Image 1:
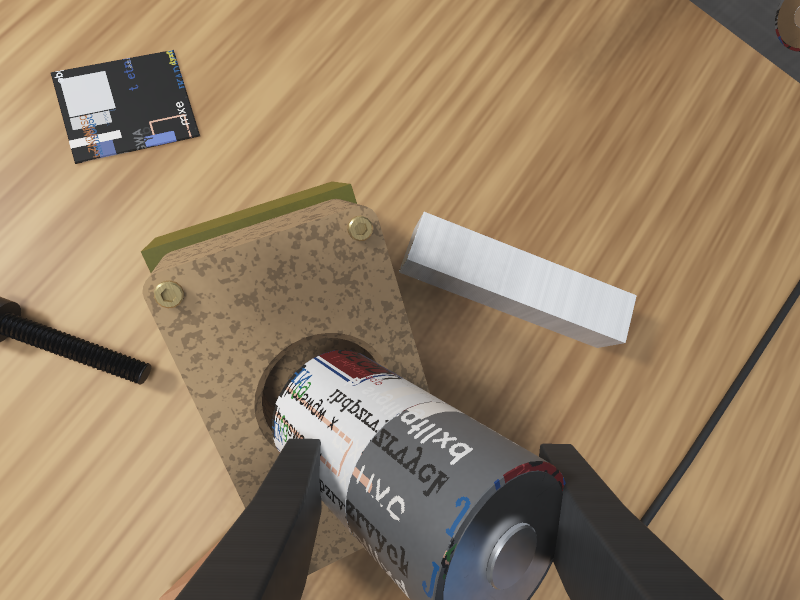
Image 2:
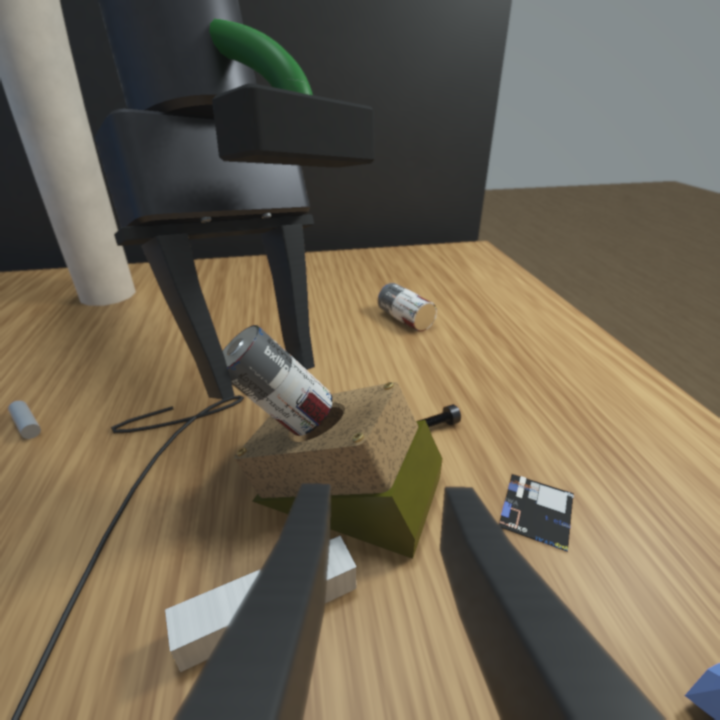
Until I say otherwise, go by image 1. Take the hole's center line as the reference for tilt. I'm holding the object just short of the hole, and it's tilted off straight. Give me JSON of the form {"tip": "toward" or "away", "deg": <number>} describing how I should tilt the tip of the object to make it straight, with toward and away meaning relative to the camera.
{"tip": "away", "deg": 8}

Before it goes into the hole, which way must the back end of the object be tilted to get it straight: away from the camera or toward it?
The back end must be tilted 8° toward the camera.

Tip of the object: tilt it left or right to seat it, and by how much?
Right by 17°

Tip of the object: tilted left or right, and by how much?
Left by 17°
